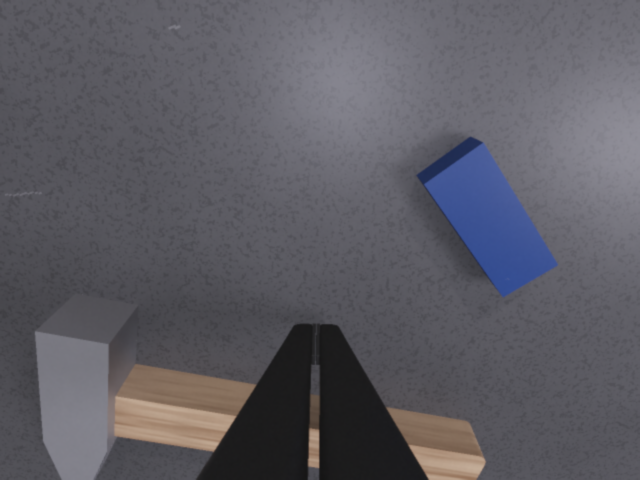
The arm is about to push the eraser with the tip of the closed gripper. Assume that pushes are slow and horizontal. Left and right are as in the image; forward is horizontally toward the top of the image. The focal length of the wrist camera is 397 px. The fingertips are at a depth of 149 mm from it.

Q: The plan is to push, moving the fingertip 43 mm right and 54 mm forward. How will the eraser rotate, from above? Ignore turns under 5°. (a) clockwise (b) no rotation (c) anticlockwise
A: a

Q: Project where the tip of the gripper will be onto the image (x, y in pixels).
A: (449, 187)

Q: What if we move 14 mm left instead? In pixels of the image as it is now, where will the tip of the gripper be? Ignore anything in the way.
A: (279, 327)

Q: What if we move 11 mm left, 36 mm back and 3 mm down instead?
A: (290, 394)

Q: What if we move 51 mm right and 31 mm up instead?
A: (482, 388)
